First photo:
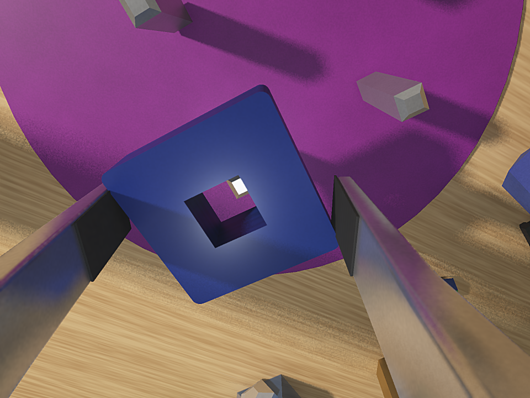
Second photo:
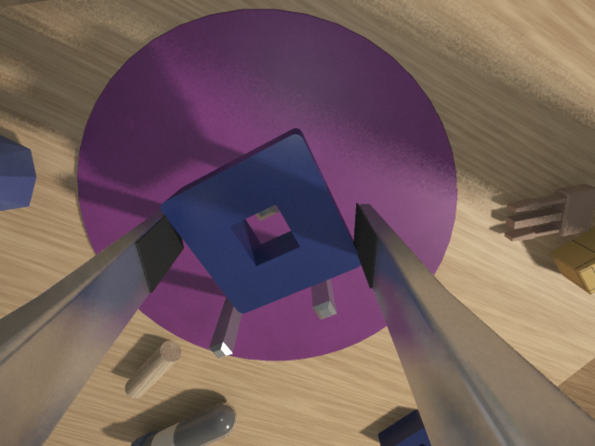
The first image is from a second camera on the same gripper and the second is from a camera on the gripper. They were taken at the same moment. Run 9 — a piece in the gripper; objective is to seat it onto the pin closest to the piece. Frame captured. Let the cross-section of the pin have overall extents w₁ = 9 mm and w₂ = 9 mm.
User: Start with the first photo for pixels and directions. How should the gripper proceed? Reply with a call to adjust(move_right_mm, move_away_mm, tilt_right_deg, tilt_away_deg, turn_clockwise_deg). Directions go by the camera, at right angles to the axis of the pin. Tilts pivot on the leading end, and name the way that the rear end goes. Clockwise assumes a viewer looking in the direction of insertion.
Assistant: adjust(3.2, 0.2, 0, 0, 0)
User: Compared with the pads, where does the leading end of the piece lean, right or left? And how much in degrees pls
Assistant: 0°
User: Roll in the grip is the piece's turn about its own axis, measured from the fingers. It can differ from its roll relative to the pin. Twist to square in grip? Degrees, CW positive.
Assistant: +25°
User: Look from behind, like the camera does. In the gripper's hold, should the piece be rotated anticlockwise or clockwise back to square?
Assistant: It should be rotated clockwise by 25 degrees.
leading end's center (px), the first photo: (231, 190)
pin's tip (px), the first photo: (241, 185)
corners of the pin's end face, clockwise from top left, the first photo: (231, 182), (244, 176), (251, 188), (238, 194)
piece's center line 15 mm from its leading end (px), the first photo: (226, 211)
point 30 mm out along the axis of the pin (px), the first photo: (235, 229)
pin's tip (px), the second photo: (263, 209)
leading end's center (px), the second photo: (269, 217)
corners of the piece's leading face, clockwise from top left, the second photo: (176, 189), (299, 125), (355, 243), (247, 288)
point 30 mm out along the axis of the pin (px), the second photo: (252, 246)
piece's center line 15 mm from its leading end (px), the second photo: (265, 235)
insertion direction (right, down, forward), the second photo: [0.00, -0.42, 0.91]
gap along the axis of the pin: 6.2 mm
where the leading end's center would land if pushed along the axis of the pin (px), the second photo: (271, 211)
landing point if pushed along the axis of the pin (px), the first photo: (232, 183)
